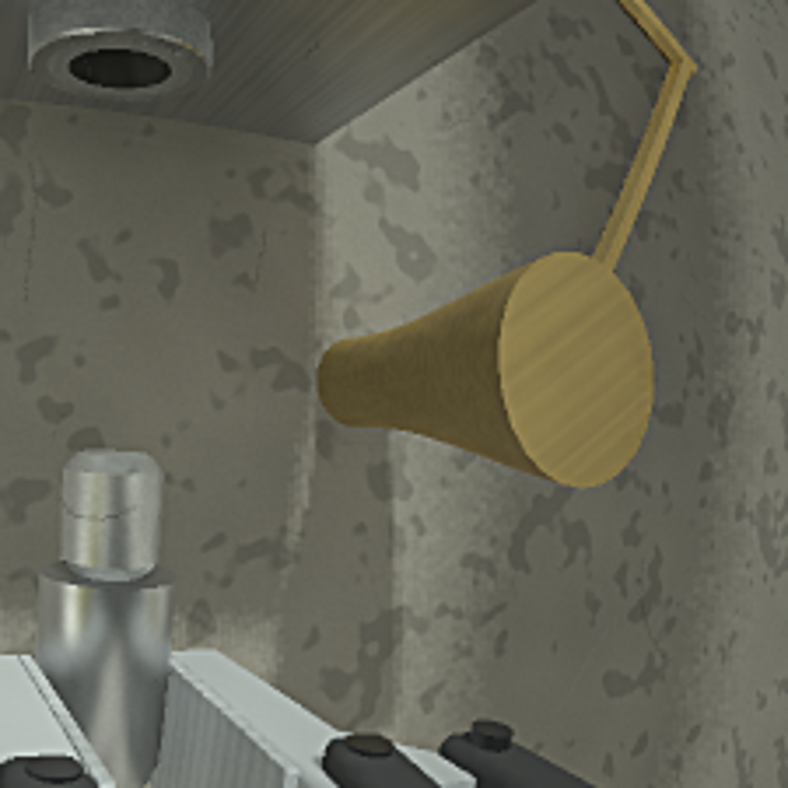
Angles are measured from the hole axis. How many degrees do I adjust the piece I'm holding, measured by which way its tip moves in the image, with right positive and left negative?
3°
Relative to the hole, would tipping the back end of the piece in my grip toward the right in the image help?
No
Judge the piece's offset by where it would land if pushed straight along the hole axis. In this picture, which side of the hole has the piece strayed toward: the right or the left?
It has strayed toward the right.
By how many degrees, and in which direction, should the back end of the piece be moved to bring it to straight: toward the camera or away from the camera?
4°, toward the camera
